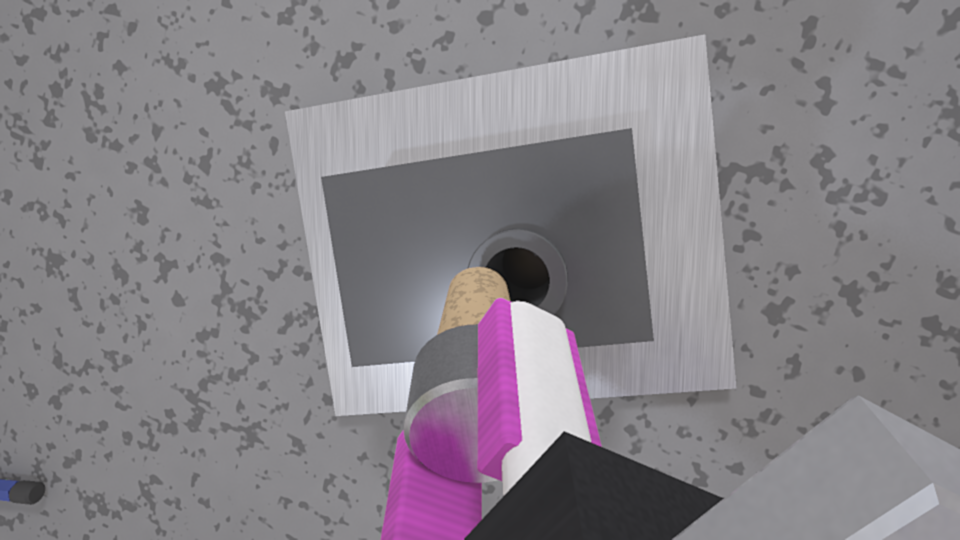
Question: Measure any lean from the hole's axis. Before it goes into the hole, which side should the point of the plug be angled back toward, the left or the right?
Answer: It should be angled back toward the right.
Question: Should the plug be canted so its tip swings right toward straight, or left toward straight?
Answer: Right
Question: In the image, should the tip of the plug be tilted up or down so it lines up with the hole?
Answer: down
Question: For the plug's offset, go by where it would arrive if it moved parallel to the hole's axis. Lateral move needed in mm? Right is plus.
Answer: 6.7 mm
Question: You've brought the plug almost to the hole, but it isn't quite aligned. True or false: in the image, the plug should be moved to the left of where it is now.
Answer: False
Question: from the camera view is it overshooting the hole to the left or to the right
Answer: to the left
